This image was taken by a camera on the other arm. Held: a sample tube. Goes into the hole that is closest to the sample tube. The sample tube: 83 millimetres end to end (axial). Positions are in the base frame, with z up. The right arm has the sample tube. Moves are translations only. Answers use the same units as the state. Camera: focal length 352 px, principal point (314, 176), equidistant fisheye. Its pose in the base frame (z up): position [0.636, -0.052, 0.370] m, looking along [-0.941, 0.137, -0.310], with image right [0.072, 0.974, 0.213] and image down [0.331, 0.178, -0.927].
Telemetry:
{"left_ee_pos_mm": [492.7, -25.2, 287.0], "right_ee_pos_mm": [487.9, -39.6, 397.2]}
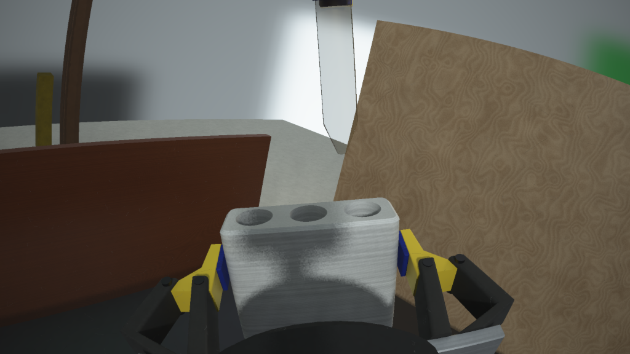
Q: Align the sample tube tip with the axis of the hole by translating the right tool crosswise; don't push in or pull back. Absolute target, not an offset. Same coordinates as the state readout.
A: [490.1, -31.8, 399.4]

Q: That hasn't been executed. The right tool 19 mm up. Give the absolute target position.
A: [487.9, -39.6, 416.2]
